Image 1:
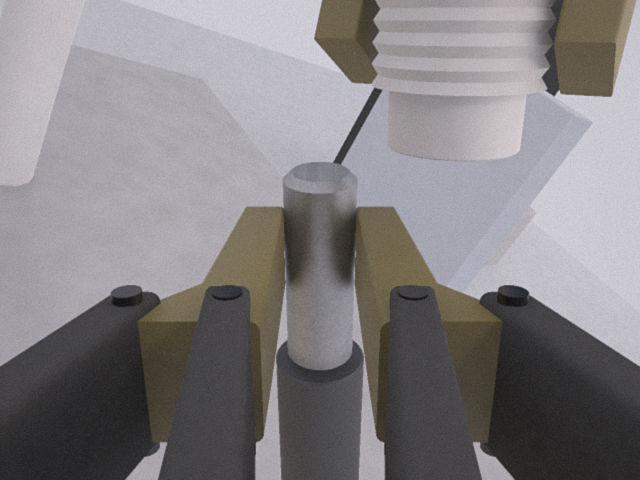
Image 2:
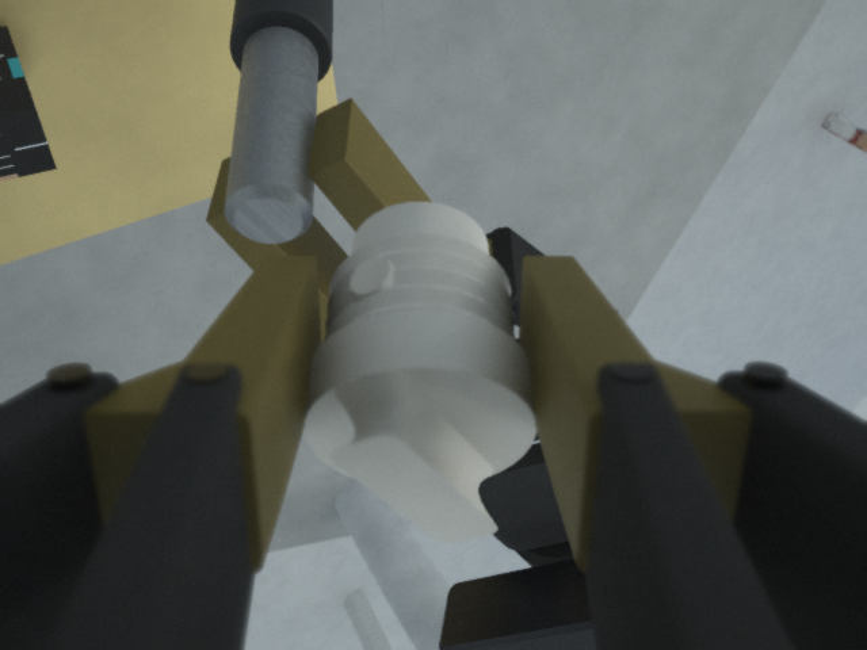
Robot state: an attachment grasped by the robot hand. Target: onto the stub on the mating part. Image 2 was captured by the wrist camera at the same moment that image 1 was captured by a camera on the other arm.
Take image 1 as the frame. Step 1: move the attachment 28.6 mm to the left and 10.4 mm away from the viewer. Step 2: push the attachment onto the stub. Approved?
Not yet. Tilt the attachment's rear end 6 deg toward the viewer, pivoting on its leading end. Then make that move, and guide it straight on.

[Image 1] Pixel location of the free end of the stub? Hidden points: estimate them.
[320, 171]

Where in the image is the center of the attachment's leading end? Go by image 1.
[451, 146]

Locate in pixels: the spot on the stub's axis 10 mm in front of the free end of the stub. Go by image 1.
[320, 130]

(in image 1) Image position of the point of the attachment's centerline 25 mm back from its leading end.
[462, 17]

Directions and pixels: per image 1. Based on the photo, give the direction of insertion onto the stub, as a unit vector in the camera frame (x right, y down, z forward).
[0.00, 0.89, 0.45]

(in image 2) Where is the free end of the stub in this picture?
[268, 221]

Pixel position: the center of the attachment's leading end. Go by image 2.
[420, 251]

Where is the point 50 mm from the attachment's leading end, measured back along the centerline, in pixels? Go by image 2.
[420, 480]

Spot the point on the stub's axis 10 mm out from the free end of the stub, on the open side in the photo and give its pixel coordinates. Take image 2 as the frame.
[265, 260]

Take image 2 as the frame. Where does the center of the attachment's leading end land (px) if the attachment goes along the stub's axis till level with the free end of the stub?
[417, 212]

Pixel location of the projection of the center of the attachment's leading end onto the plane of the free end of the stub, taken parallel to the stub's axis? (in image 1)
[446, 193]
